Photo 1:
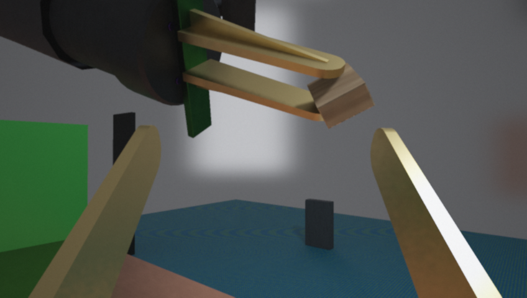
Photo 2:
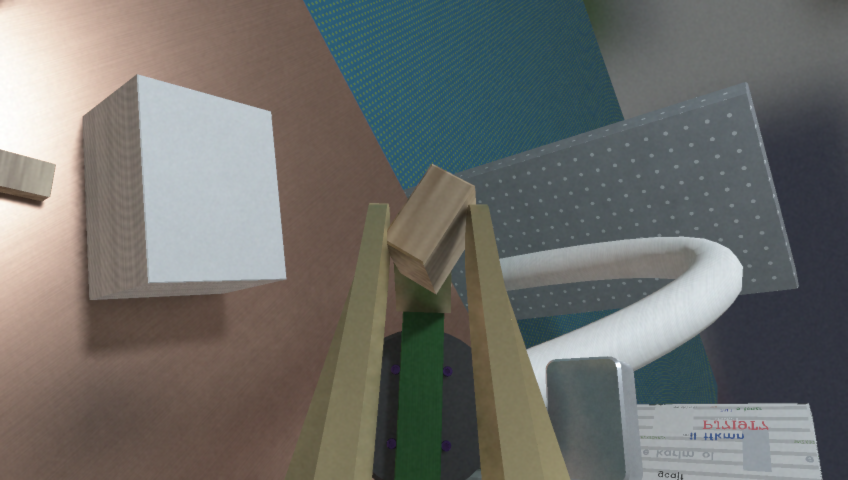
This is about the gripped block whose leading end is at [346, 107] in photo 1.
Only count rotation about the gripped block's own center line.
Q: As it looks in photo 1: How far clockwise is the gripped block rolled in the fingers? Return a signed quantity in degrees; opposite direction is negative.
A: -32
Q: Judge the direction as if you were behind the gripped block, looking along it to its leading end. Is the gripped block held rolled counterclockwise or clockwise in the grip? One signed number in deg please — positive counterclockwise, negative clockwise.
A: -32
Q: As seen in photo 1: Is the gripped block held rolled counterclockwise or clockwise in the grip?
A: Counterclockwise
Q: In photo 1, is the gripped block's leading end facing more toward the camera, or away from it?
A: Toward
